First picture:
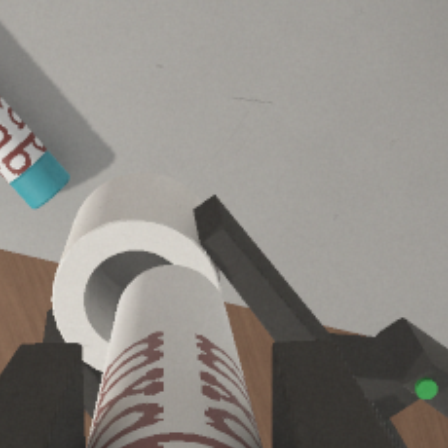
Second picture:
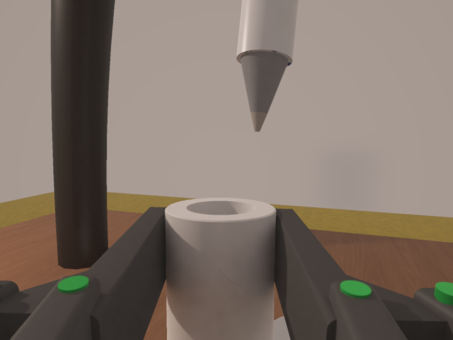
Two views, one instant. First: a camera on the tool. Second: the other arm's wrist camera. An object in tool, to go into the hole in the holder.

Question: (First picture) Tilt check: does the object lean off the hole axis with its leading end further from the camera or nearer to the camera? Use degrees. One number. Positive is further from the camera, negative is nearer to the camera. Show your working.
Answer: Leading end at [170, 293]
50 mm back along its center line: [172, 360]
If it were straight, that would be at [167, 409]
The difference has a component of 48.1 px nearer to the camera
At about 6.74 px/mm, that's 48.1 / 6.74 = 7.1 mm
Its back end leans asin(7.1 / 50) = 8° that way, so its leading end points further from the camera
Answer: 8

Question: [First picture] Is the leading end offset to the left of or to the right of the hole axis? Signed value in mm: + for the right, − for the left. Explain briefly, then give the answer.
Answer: Leading end at [170, 293], hole at [136, 301]
Gap along the axis ≈ 23.9 mm
Pushed straight in, it lands at [171, 255]
Its miss has a component of 31.6 px to the right
Scale that way ≈ 4.94 px/mm
Offset = 31.6 / 4.94 = 6.4 mm
Answer: 6.4

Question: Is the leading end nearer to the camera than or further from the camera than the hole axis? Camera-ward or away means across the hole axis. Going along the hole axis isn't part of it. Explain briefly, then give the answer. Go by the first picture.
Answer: The first picture: leading end at [170, 293], hole at [136, 301]
The second picture: leading end at [257, 131], hole at [220, 207]
Let g be the gap along the axis, d the offset away from the first picture's camera, and s the offset to the right in the first picture
s ≈ 6.4 mm
In the first picture it looks -2.1 mm out along the axis: 0.33 g + 0.94 d - 0.04 s = -2.1
In the second picture it looks 24.1 mm out along the axis: 0.98 g - 0.15 d - 0.14 s = 24.1
Solving: g = 23.9 mm, d = -10.4 mm
Answer: Nearer

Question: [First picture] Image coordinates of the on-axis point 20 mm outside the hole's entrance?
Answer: [132, 336]

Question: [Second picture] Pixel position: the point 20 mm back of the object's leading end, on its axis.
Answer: [263, 68]

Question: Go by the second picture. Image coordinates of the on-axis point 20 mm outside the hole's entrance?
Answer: [220, 143]

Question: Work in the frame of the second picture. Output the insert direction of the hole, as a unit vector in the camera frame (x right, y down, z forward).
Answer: [0.00, 0.99, 0.11]

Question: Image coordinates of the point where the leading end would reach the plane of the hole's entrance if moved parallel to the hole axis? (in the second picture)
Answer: [256, 205]

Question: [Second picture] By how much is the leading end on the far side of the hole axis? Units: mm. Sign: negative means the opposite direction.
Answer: 4.1
